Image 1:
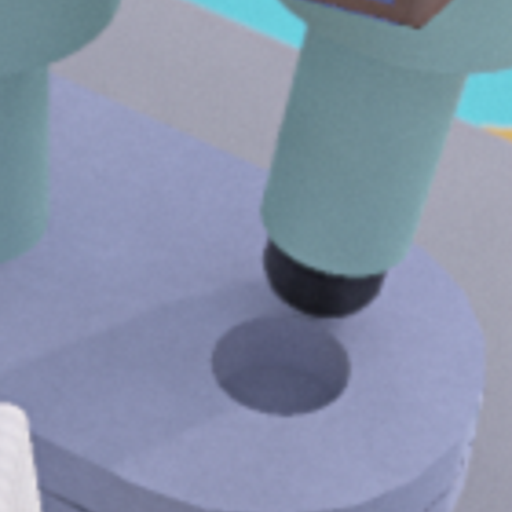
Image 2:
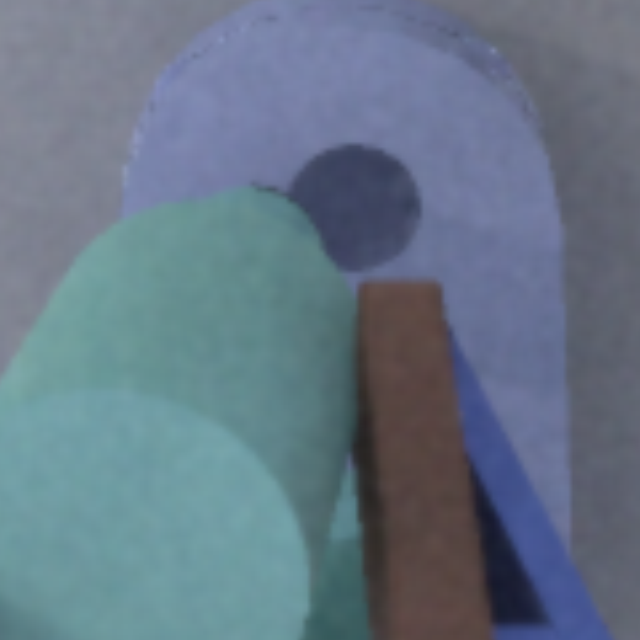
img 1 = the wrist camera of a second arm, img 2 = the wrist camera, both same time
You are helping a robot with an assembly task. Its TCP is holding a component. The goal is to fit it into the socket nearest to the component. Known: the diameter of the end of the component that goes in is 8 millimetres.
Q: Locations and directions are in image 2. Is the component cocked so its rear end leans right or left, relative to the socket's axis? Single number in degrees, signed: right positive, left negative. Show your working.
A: Leading end at (258, 239)
50 mm back along its center line: (133, 525)
If it were straight, that would be at (238, 603)
The difference has a component of 104.7 px left
At about 19.93 px/mm, that's 104.7 / 19.93 = 5.3 mm
Its rear end leans asin(5.3 / 50) = 6° that way, so its leading end points right
=> -6
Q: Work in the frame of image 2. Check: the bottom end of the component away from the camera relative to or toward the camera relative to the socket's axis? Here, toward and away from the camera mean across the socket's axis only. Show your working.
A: Image 2: leading end at (258, 239), socket at (353, 208)
Image 1: leading end at (319, 282), socket at (281, 364)
Let g be the gap along the axis, d the offset away from image 2's camera, and s the offset to the right in image 2
s ≈ -6.2 mm
In image 2 it looks 1.8 mm out along the axis: 0.36 g + 0.93 d + 0.04 s = 1.8
In image 1 it looks 5.6 mm out along the axis: 0.7 g + 0.37 d - 0.61 s = 5.6
Solving: g = 1.8 mm, d = 1.5 mm
=> Away
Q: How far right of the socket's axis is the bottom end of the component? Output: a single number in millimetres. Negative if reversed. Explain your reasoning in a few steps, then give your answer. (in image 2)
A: Leading end at (258, 239), socket at (353, 208)
Gap along the axis ≈ 1.8 mm
Pushed straight in, it lands at (259, 229)
Its miss has a component of 93.8 px left
Scale that way ≈ 15.05 px/mm
Offset = 93.8 / 15.05 = 6.2 mm
=> -6.2
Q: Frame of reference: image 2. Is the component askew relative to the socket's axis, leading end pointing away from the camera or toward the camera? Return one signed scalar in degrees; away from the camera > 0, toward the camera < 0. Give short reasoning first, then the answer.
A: Leading end at (258, 239)
50 mm back along its center line: (133, 525)
If it were straight, that would be at (238, 603)
The difference has a component of 72.6 px toward the camera
At about 17.62 px/mm, that's 72.6 / 17.62 = 4.1 mm
Its rear end leans asin(4.1 / 50) = 5° that way, so its leading end points away from the camera
=> 5
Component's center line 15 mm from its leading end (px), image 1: (373, 99)
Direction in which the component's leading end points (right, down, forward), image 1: [-0.24, 0.70, 0.67]
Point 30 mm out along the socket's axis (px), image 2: (358, 397)
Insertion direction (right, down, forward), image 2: [0.03, -0.44, 0.90]
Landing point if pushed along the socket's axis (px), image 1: (316, 302)
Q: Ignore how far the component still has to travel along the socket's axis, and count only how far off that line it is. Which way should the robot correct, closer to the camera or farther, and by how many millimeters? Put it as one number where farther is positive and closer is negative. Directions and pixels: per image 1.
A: -6.2 mm
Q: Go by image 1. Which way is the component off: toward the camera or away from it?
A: Away from the camera, 6.2 mm.
